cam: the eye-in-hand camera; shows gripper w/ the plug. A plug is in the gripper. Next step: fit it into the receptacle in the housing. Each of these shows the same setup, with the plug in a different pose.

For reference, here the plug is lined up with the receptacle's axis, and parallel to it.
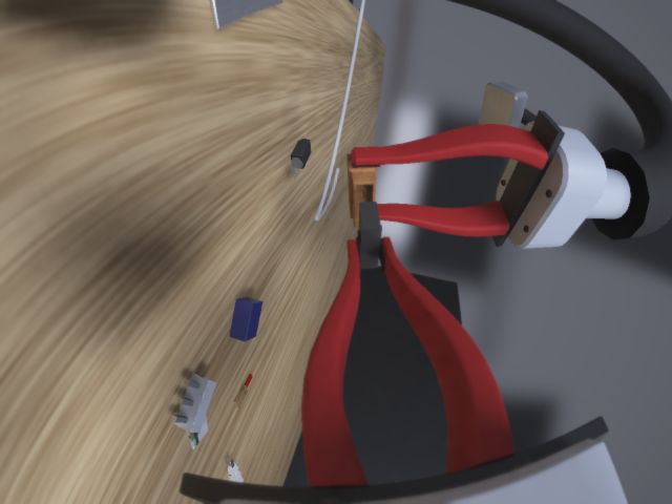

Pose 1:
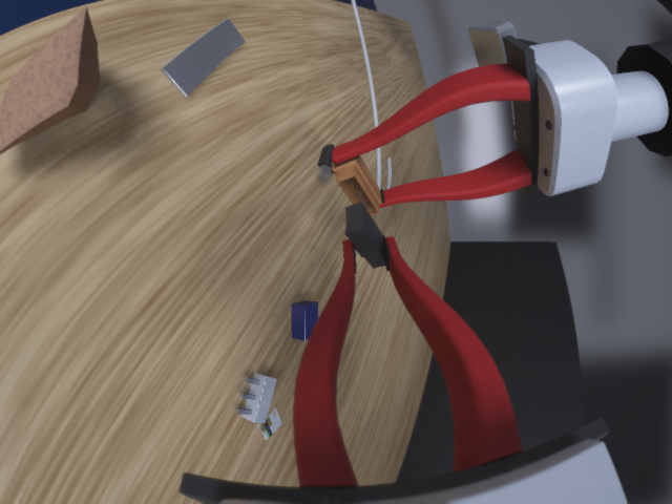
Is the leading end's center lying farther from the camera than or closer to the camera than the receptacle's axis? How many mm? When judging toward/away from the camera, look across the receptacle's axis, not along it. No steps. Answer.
closer, 1.8 mm
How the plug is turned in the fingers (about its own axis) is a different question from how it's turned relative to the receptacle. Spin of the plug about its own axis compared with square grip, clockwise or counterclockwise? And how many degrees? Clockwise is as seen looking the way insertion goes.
counterclockwise, 24 degrees

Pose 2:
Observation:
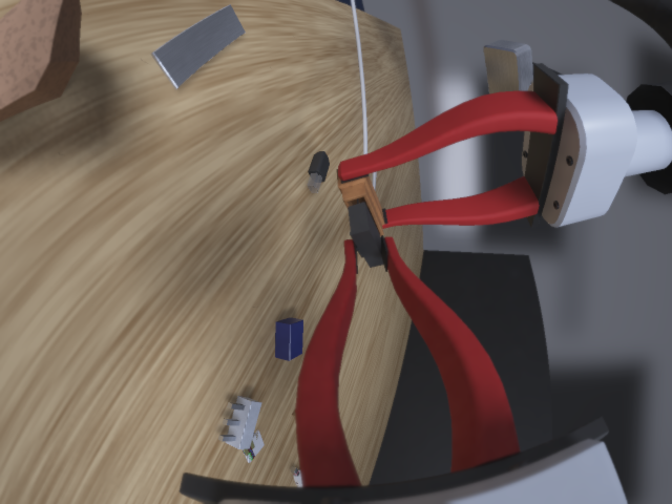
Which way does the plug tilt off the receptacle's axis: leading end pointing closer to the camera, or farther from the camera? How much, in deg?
closer, 3 degrees
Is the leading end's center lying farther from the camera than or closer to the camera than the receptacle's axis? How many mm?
0.0 mm
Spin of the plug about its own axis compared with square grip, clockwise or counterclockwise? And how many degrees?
counterclockwise, 18 degrees

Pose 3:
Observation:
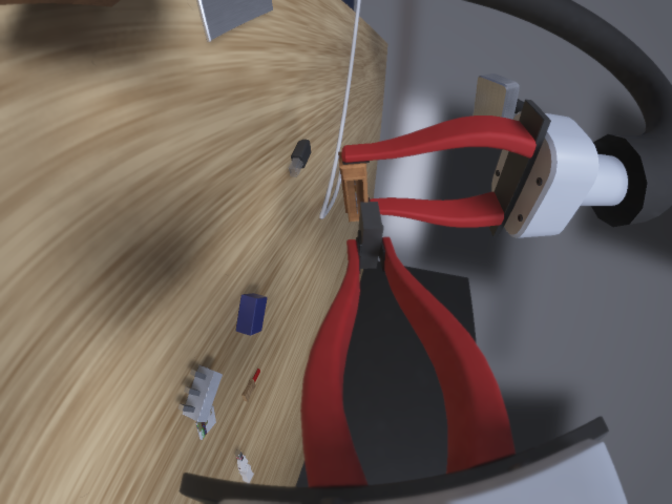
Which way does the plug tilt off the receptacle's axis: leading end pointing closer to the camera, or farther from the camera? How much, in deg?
0 degrees
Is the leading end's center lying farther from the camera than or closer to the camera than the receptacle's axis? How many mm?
closer, 3.0 mm
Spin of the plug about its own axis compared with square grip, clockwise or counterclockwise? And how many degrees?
clockwise, 2 degrees

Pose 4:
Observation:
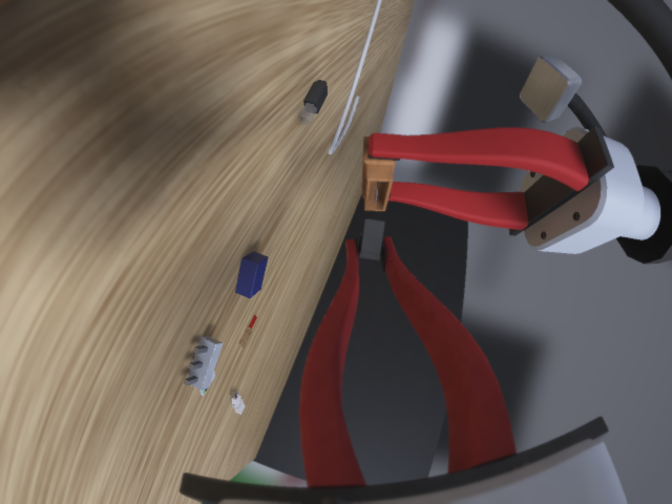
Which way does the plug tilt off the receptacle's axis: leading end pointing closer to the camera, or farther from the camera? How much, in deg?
closer, 19 degrees
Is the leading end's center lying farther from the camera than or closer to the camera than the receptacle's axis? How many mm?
farther, 1.5 mm
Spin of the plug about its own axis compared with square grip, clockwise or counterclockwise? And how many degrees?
counterclockwise, 4 degrees

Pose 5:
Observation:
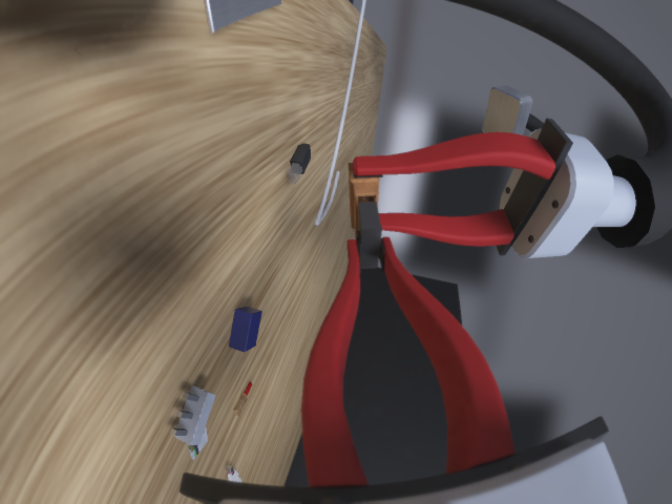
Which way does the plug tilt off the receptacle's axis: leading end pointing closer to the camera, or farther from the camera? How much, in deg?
0 degrees
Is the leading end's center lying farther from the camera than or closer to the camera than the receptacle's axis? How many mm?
0.0 mm
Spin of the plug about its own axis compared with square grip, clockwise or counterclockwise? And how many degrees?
0 degrees

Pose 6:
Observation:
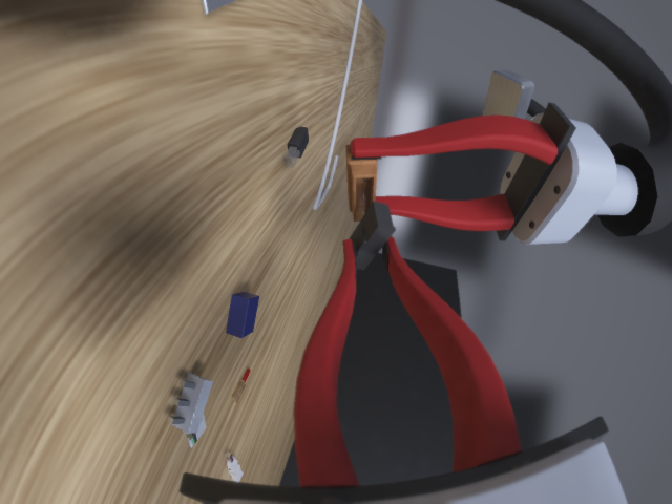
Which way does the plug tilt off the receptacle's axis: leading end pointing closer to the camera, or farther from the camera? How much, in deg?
farther, 5 degrees
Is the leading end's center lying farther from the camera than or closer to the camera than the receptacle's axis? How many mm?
farther, 8.3 mm
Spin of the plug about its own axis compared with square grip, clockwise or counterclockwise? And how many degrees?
clockwise, 24 degrees

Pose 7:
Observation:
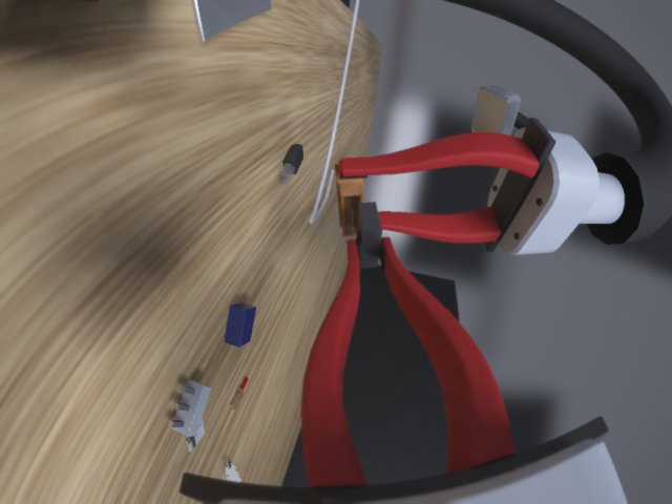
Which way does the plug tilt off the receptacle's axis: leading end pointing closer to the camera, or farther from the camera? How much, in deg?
closer, 2 degrees
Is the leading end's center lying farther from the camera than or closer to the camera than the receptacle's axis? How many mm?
closer, 4.5 mm
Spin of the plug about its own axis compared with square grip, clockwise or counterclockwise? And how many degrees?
0 degrees
